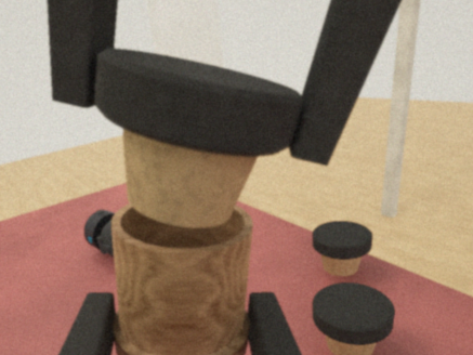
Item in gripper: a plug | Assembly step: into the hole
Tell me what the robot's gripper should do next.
Tilt the plug's rear end 9° to the left, pivoting on its leading end. Shift the plug 0.6 mm to the right and 2.3 mm away from the viewer. Then guide it straight in.
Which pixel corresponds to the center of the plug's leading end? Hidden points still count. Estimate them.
(180,202)
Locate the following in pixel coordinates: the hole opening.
(183,218)
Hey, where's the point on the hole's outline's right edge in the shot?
(243,219)
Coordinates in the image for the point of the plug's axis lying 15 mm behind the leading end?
(194,127)
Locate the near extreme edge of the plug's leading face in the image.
(179,226)
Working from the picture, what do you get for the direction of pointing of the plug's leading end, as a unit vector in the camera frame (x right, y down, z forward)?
[-0.20, 0.87, 0.46]
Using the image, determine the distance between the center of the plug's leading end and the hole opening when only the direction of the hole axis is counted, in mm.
4.6 mm
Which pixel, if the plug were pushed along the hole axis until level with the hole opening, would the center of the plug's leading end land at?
(180,223)
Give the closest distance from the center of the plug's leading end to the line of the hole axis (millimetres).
2.4 mm
